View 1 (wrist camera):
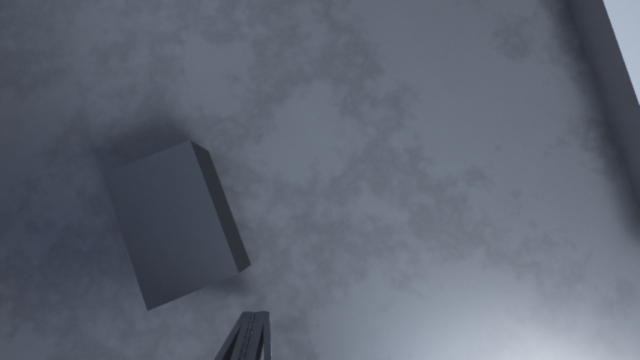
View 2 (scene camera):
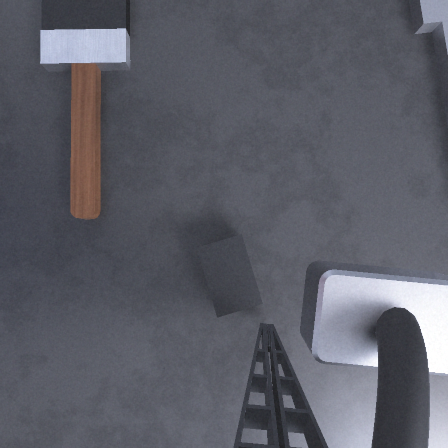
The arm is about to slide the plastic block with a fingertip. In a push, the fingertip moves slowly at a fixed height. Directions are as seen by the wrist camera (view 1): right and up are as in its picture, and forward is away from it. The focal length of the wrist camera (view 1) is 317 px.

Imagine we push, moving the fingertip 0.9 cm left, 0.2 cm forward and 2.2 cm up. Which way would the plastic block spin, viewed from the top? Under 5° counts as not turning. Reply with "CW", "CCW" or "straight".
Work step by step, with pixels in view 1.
The push goes from [256, 316] to [234, 256].
In view 1, it goes mostly up.
The center of mass is at [181, 222].
The push's line passes right of the center of mass.
Pushing up, right of the center of mass, turns it counterclockwise.
Answer: CCW

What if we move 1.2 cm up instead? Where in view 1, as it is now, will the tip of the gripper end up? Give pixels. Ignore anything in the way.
[256, 283]

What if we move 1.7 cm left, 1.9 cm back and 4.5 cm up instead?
[189, 197]
